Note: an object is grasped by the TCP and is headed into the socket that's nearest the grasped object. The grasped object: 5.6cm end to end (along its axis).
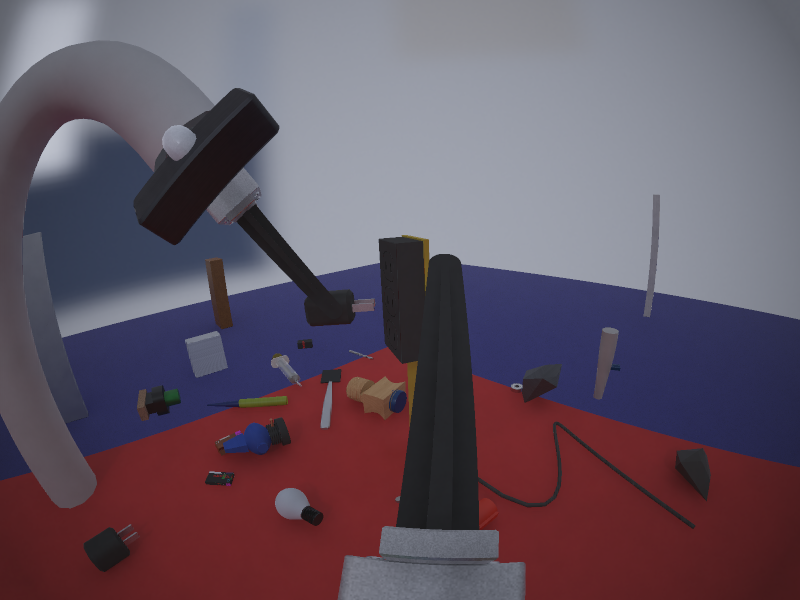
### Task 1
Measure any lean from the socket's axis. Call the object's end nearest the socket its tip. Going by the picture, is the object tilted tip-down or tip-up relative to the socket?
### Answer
tip-down
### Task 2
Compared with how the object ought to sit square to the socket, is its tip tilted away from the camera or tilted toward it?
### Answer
Toward it
